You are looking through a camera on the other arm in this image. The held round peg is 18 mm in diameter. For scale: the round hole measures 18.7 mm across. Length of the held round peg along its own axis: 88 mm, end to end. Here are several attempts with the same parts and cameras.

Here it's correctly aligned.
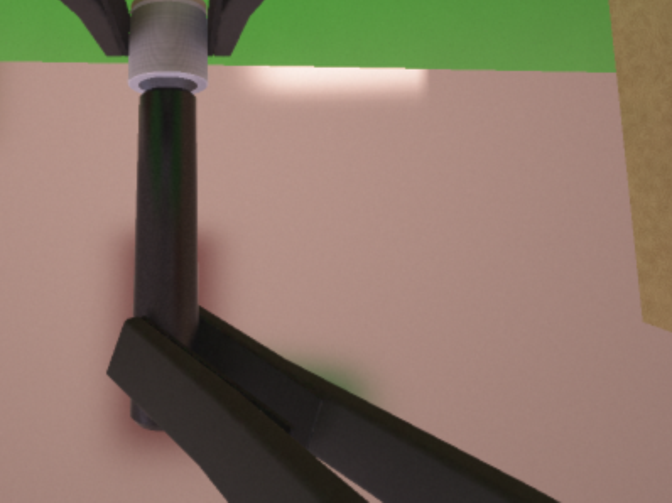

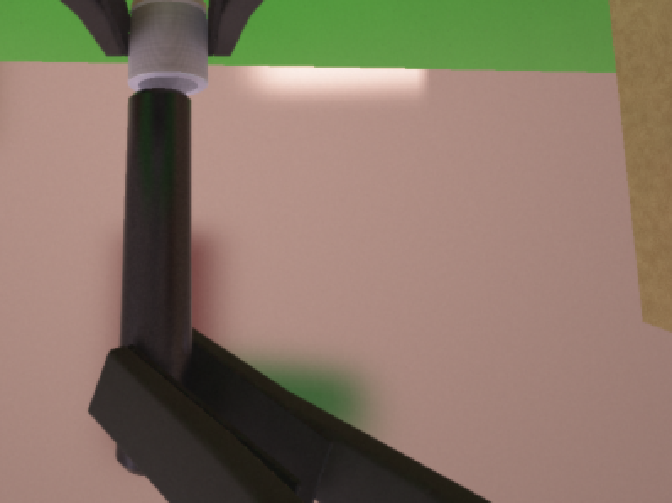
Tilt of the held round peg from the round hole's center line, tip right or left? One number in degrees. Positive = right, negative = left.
0
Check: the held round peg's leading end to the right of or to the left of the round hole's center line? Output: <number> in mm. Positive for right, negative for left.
-2.4
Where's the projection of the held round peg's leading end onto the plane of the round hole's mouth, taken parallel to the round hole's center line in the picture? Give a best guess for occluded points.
[160, 73]
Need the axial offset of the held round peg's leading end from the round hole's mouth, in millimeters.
6.7 mm
